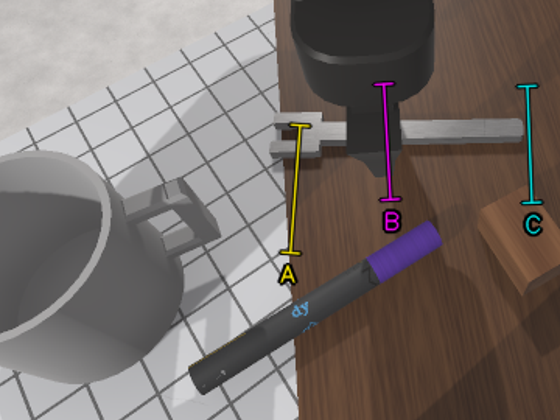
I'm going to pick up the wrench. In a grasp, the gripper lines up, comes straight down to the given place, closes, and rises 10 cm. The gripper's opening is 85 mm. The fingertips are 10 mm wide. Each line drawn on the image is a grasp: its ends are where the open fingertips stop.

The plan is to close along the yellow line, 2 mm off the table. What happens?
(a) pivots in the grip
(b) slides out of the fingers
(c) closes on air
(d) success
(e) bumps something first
e
